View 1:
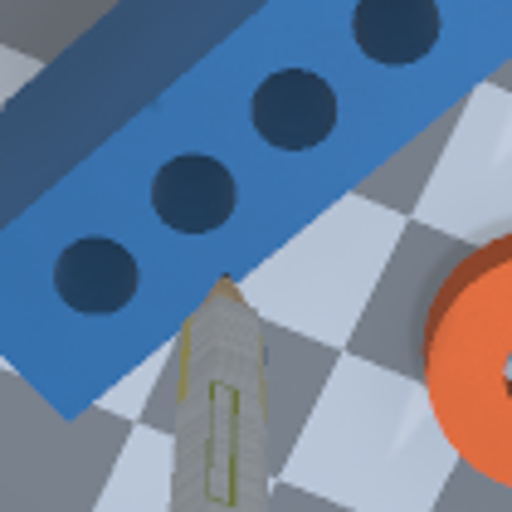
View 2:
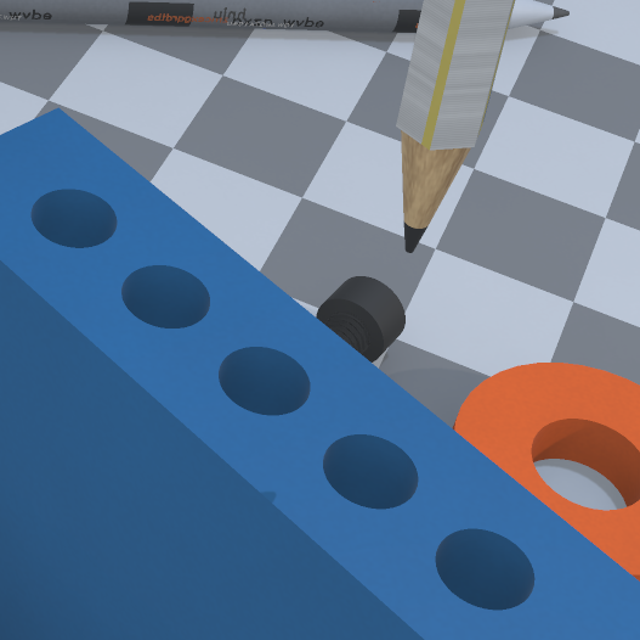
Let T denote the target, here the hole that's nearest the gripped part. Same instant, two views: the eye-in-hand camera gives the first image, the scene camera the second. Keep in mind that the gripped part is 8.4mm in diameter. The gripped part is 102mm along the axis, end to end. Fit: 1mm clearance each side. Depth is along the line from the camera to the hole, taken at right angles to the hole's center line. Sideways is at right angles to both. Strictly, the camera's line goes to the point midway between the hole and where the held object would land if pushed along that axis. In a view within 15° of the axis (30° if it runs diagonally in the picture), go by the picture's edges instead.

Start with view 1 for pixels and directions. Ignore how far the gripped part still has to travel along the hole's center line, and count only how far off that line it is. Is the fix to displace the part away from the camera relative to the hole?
Yes
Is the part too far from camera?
No
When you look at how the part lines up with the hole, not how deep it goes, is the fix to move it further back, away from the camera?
Yes
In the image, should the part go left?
Yes
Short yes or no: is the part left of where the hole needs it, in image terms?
No
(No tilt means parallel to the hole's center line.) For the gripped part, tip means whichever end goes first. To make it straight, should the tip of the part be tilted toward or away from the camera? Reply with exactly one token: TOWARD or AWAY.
TOWARD
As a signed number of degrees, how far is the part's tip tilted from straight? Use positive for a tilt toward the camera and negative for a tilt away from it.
-4°
